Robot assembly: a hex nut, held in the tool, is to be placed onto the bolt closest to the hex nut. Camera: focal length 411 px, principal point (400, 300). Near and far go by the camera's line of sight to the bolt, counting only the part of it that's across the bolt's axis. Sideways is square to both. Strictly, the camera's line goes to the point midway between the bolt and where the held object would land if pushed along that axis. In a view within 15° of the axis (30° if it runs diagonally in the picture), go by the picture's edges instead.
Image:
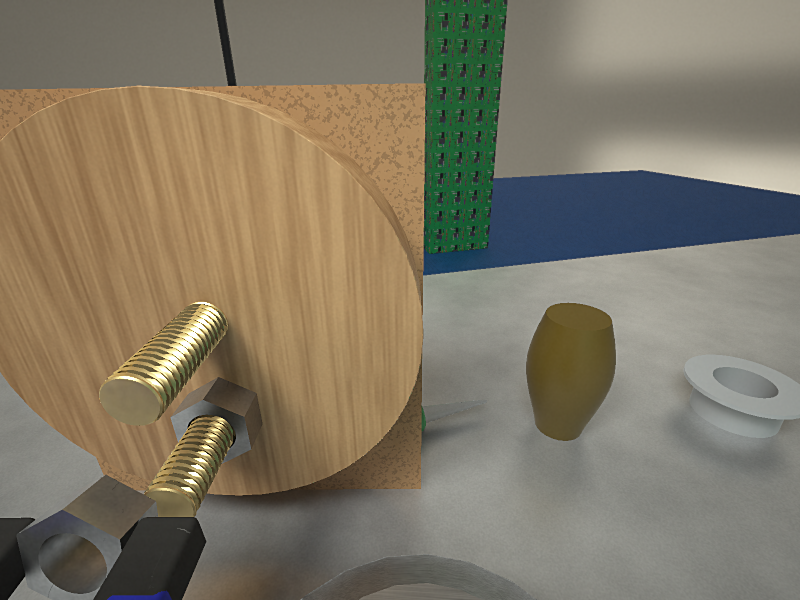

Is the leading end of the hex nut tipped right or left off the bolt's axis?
right
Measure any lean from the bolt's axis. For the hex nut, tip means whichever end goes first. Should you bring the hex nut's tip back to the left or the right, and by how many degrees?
The left, 10°
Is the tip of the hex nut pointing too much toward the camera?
No
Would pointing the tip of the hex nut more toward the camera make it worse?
No
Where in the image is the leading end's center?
(114, 522)
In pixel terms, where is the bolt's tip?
(167, 508)
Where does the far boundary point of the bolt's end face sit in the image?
(157, 523)
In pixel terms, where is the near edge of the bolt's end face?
(178, 492)
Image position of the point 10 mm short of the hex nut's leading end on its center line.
(73, 563)
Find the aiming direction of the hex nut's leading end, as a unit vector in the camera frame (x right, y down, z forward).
[0.06, -0.20, 0.98]
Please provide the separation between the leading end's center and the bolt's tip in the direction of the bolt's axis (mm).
5 mm
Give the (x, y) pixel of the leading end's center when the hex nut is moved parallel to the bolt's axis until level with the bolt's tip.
(128, 503)
